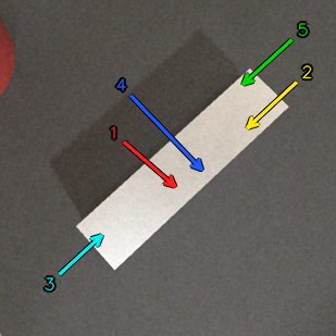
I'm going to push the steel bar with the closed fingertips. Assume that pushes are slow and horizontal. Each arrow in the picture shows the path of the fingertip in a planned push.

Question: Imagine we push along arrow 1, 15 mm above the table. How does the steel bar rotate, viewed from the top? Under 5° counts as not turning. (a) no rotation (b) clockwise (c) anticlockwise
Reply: c
